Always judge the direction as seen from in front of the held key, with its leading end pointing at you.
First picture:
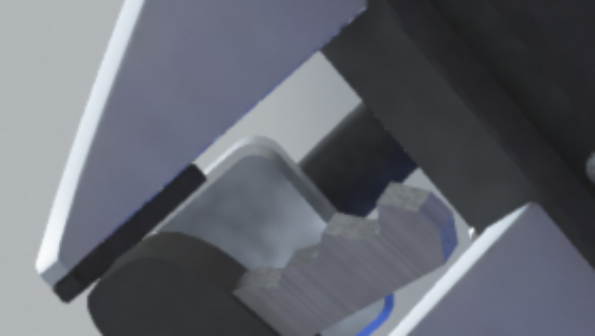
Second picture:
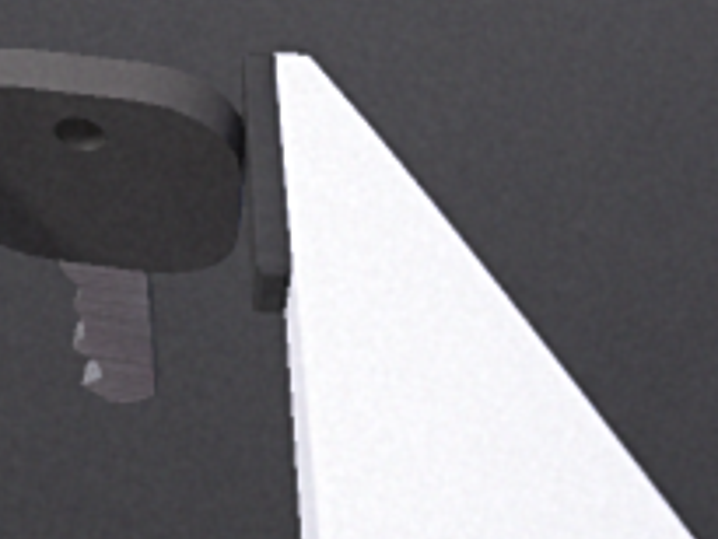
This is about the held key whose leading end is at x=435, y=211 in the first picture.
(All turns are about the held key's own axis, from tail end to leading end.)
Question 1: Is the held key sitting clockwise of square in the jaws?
No

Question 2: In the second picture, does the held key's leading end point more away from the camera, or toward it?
Away
